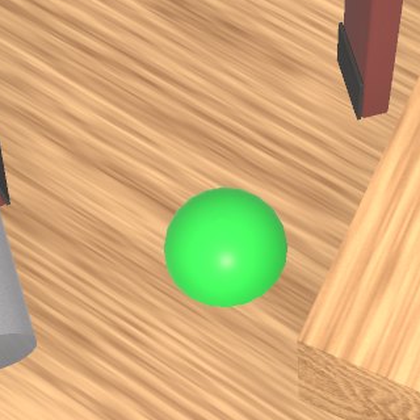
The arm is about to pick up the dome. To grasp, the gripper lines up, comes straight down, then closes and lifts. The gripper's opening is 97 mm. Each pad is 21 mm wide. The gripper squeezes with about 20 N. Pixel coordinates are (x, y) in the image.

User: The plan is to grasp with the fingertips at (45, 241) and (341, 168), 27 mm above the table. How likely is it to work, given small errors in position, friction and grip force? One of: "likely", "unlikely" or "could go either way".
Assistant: unlikely
